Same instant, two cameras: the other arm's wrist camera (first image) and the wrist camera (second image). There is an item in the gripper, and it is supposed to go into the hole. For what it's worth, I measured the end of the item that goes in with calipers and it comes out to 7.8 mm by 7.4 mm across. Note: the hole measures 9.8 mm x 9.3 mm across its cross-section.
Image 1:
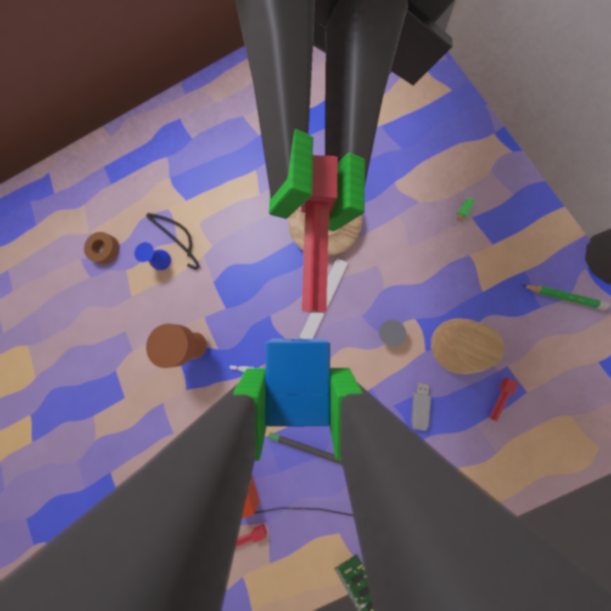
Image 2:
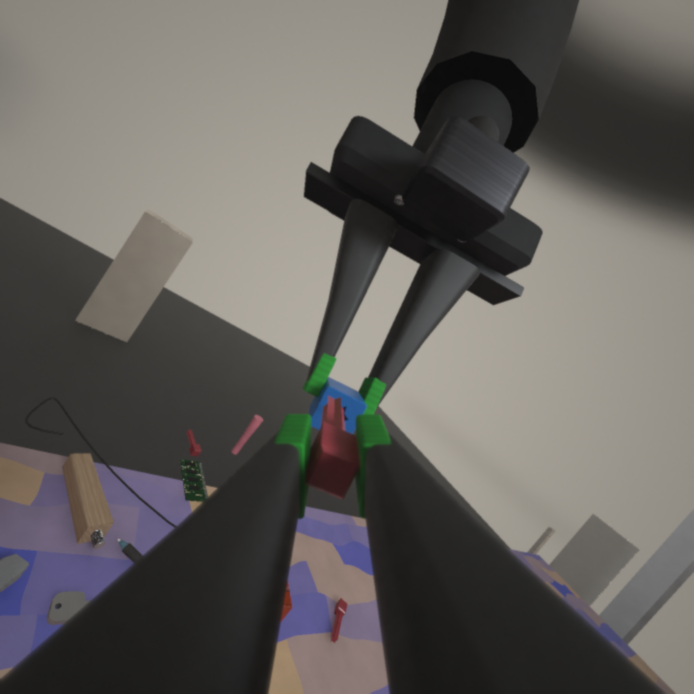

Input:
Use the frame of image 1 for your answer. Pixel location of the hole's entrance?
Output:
[298, 340]
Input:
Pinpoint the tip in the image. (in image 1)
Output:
[314, 312]
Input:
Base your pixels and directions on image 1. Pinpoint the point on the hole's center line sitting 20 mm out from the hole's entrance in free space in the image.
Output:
[298, 278]
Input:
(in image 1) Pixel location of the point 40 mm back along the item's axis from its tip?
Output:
[318, 191]
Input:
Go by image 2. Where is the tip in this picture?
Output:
[333, 404]
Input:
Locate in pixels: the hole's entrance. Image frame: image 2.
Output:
[337, 415]
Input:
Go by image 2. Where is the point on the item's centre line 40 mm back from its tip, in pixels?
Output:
[332, 454]
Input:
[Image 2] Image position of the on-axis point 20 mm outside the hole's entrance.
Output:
[341, 432]
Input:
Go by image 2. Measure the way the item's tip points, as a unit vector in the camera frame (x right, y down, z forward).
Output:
[-0.04, -0.14, 0.99]
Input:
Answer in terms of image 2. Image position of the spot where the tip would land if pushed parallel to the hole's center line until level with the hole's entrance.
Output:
[332, 399]
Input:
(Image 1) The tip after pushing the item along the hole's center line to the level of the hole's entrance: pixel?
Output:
[315, 340]
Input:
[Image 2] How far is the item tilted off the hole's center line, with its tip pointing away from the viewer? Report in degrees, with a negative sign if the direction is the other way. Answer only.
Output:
-2
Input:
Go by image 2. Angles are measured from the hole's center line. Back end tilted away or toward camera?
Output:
away
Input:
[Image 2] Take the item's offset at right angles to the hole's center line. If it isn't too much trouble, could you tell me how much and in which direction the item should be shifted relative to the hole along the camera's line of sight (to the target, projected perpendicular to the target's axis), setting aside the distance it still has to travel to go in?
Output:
7.1 mm away from the camera
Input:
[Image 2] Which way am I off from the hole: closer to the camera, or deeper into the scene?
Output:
Closer to the camera.
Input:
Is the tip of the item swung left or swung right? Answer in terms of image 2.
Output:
It's swung right.
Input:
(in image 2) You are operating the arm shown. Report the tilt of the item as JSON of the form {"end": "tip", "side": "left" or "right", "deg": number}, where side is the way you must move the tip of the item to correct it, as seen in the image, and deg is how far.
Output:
{"end": "tip", "side": "left", "deg": 4}
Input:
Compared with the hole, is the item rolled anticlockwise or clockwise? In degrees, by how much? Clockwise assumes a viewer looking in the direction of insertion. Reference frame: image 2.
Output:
Anticlockwise, 3°
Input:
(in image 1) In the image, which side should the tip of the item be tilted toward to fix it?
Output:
Right
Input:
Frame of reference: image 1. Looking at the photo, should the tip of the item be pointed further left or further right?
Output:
It should be pointed further right.
